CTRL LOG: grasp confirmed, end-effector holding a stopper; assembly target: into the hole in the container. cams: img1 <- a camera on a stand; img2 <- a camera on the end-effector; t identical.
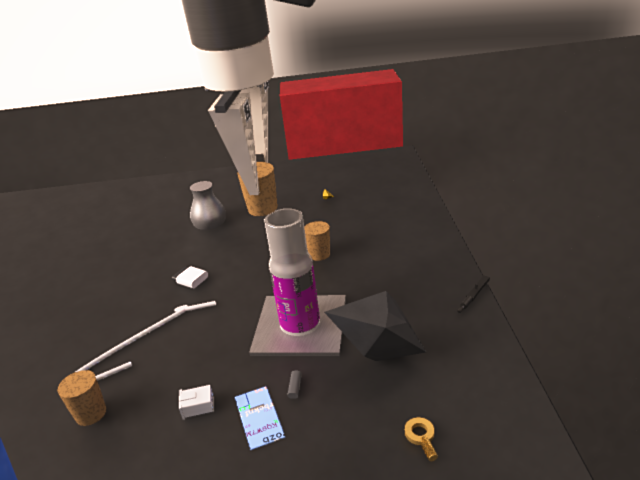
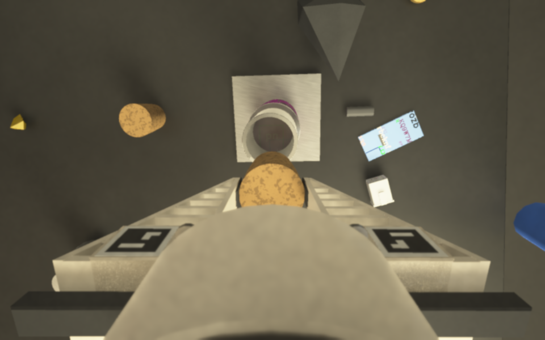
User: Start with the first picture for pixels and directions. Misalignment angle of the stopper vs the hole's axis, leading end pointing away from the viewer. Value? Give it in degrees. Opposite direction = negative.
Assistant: 2.9

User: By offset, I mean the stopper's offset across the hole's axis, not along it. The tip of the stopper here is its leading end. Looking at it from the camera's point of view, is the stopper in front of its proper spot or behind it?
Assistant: behind

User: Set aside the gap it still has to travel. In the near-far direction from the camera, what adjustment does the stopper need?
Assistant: Move it nearer the camera.

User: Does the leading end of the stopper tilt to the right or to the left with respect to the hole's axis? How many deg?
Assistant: Right, 0.8°

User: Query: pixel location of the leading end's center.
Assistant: (262, 208)

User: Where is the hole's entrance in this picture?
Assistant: (283, 217)

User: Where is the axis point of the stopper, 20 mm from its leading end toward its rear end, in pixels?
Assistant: (259, 189)

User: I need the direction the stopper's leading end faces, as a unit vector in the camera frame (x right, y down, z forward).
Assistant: [0.11, 0.82, 0.57]

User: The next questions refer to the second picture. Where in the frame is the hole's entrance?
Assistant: (269, 141)

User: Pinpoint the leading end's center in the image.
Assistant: (272, 172)

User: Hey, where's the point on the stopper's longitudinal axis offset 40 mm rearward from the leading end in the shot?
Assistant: (271, 195)

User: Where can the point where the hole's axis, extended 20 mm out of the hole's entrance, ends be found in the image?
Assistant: (267, 147)

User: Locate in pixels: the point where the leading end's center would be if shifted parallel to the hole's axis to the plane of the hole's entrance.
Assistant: (272, 167)

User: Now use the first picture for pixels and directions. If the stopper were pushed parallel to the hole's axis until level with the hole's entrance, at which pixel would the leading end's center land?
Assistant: (264, 219)
